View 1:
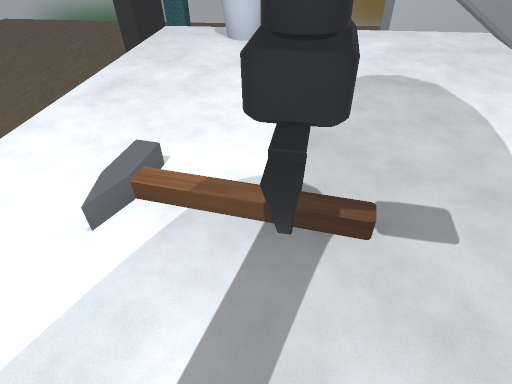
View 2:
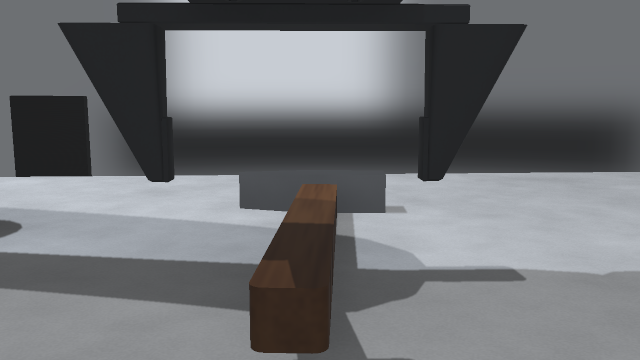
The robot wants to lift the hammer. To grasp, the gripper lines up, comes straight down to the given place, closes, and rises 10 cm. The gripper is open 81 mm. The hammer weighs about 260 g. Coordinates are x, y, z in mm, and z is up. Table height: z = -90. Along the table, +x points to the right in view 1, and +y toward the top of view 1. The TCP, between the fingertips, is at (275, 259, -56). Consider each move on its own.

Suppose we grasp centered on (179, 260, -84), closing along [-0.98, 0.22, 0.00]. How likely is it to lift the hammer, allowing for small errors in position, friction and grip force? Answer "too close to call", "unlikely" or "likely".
too close to call

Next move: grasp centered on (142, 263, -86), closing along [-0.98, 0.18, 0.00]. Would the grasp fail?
No

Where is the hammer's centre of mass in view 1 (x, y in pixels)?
(141, 178)
